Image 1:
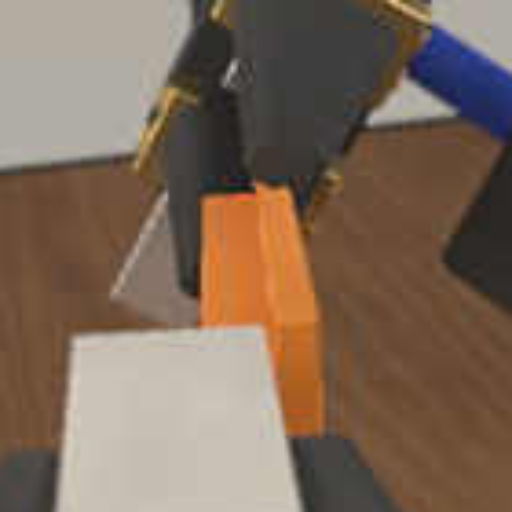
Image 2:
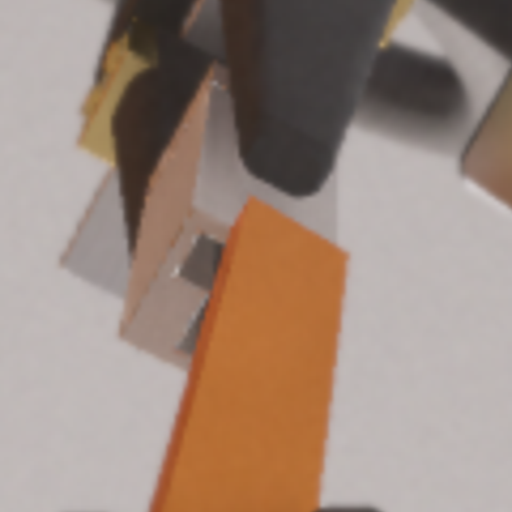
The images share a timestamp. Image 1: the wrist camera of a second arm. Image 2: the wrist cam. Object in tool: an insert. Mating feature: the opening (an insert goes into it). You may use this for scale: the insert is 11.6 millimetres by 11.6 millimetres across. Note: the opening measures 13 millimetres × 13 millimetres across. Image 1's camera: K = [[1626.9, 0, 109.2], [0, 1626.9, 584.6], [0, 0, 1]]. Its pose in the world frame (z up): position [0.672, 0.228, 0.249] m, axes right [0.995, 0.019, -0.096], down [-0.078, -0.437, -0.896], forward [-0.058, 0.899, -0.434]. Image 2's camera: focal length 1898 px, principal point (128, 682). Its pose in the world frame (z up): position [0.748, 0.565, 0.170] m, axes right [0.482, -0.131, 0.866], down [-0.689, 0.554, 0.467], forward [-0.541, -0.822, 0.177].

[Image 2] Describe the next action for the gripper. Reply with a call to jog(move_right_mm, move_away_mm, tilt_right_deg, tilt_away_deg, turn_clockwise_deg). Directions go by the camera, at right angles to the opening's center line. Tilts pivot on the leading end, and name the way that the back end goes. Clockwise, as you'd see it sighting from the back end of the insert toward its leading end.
jog(-4.4, 7.6, 3, 4, -1)
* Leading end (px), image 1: (260, 380)
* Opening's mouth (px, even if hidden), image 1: (172, 416)
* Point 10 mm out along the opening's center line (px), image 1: (170, 377)
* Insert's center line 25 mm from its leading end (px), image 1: (254, 313)
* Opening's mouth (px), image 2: (225, 312)
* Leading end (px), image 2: (271, 270)
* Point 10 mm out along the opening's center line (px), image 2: (221, 353)
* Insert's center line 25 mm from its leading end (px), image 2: (250, 361)
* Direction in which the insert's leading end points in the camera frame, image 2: [0.14, -0.52, 0.84]
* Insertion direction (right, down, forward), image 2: [0.08, -0.58, 0.81]
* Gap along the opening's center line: 5.8 mm
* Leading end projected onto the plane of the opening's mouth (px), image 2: (272, 248)
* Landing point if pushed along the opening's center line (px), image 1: (264, 403)
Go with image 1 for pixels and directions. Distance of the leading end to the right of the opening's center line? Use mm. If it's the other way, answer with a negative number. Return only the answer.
8.8
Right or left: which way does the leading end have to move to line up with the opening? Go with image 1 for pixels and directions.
Left
